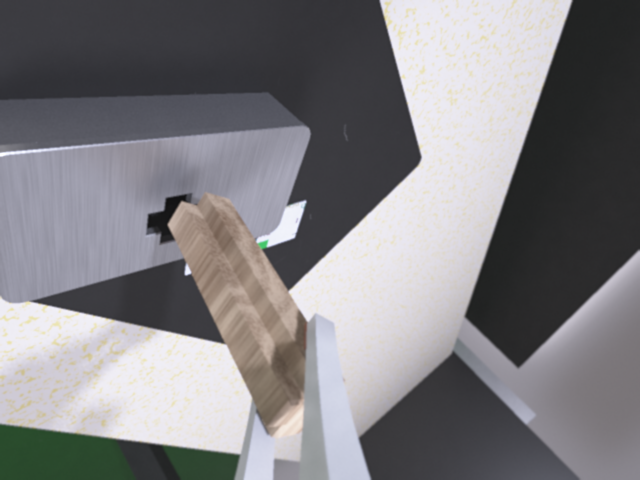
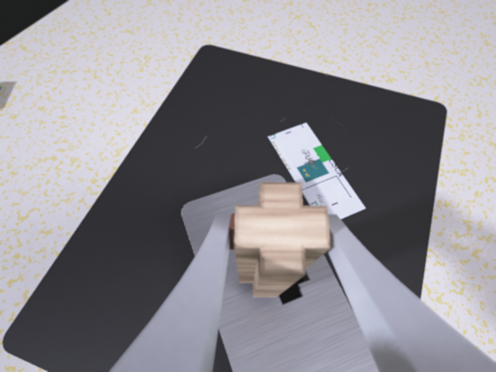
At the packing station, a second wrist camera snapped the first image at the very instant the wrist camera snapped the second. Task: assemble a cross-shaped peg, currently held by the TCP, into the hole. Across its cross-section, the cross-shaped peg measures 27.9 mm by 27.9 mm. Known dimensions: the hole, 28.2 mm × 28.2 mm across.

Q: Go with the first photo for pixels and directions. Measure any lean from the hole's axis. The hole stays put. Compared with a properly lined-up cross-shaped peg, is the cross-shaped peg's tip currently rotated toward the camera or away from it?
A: The tip is rotated 8° away from the camera.

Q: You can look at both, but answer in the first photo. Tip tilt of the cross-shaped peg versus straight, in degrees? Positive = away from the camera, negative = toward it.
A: +8°

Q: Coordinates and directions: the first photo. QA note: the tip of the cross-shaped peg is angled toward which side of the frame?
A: Right

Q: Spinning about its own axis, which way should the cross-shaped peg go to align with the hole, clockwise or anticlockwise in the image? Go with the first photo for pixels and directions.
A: It should go anticlockwise.

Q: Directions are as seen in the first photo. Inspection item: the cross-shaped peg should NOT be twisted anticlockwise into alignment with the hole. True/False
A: False

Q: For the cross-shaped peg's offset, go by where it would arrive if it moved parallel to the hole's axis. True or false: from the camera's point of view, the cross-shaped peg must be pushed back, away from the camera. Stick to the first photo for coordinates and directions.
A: True

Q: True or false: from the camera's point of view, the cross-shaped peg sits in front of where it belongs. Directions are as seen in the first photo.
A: True

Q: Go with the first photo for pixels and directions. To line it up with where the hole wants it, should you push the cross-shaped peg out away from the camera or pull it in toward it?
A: Push out

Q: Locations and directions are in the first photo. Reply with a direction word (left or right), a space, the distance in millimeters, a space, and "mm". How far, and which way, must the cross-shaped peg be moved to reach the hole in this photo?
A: left 9.3 mm

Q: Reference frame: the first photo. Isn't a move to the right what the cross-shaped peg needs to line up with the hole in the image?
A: No

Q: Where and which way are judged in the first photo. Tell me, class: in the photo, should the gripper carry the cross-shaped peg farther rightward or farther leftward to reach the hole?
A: It should carry it farther leftward.
